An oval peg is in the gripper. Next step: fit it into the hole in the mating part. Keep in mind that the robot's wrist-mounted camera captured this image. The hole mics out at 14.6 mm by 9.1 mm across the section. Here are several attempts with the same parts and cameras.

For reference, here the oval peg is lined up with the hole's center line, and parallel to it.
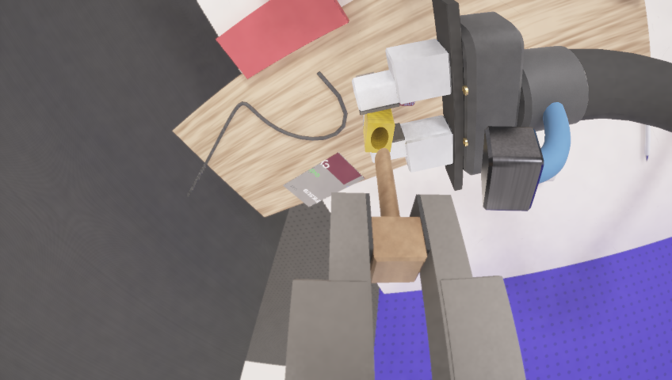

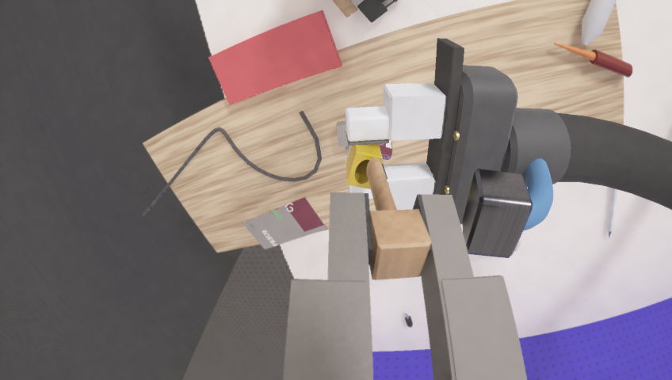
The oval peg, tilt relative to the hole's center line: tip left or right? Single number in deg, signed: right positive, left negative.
-4.2
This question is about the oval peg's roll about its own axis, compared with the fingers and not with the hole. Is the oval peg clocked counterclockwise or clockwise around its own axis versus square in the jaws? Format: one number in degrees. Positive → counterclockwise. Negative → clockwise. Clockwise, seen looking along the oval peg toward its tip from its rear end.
0.0
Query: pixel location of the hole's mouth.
(364, 172)
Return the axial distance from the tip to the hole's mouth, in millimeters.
2 mm

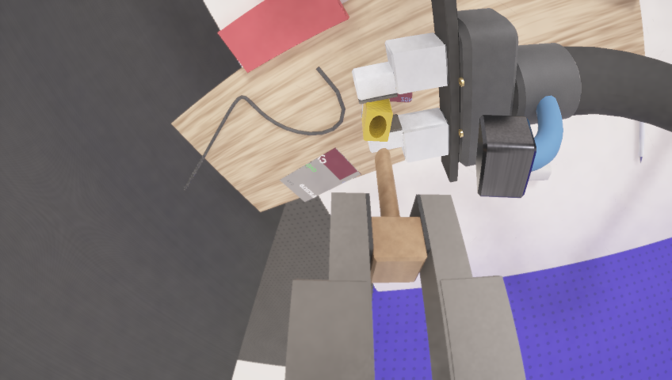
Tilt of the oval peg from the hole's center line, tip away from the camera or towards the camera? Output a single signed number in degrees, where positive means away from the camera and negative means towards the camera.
-0.2
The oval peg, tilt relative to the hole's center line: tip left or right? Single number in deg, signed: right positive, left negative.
-0.1
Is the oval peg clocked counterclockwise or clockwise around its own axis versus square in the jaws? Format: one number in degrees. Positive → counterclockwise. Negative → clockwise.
0.0
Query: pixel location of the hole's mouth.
(377, 127)
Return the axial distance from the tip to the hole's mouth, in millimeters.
23 mm

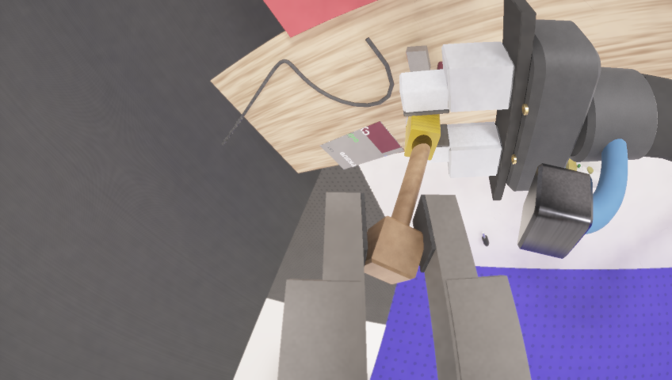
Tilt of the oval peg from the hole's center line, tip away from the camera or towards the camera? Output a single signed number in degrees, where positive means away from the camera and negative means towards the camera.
-1.7
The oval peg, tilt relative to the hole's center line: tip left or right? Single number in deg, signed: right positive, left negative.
11.2
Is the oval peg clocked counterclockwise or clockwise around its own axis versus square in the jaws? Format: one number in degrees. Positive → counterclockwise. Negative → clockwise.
-15.8
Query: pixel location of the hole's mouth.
(421, 145)
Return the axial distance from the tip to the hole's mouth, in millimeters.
1 mm

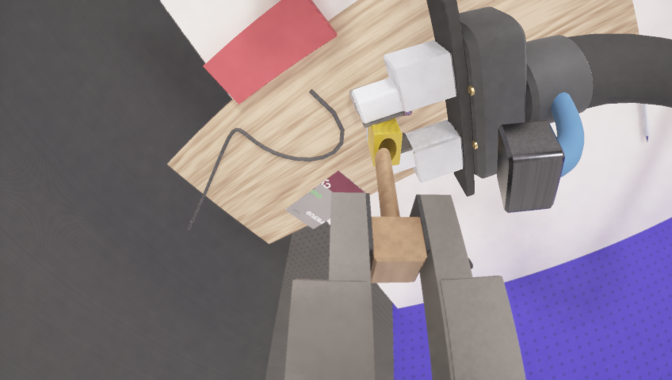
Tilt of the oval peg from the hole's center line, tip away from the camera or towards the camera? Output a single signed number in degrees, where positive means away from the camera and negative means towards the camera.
-1.9
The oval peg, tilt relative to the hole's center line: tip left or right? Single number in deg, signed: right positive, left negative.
5.2
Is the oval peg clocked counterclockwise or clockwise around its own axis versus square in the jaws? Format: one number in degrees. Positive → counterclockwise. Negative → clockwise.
0.0
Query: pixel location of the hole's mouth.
(387, 150)
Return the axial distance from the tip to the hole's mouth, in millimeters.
3 mm

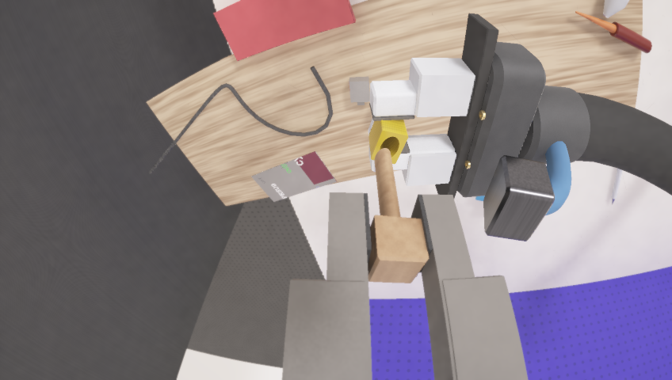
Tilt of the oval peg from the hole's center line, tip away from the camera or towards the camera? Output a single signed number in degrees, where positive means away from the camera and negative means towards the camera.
0.0
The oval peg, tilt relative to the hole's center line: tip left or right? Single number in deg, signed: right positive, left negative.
0.0
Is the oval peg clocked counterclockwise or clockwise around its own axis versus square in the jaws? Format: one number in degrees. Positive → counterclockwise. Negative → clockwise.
-6.4
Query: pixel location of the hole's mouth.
(389, 148)
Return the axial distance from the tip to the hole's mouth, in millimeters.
7 mm

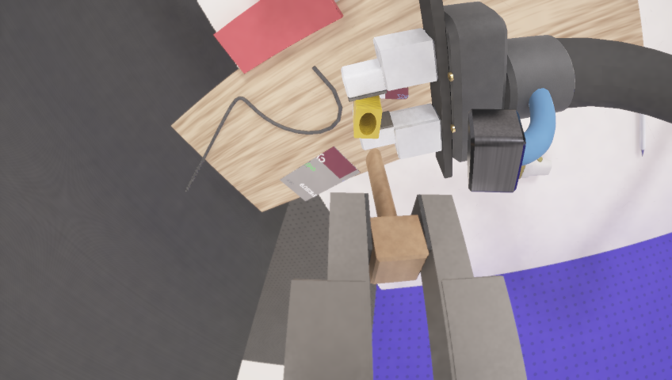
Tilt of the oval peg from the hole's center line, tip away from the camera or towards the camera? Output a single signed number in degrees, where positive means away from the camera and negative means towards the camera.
0.0
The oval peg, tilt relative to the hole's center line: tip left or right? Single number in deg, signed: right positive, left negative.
-4.9
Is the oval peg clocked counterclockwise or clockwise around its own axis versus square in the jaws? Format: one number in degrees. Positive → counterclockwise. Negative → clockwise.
0.0
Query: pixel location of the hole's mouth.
(367, 124)
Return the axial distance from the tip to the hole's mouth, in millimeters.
24 mm
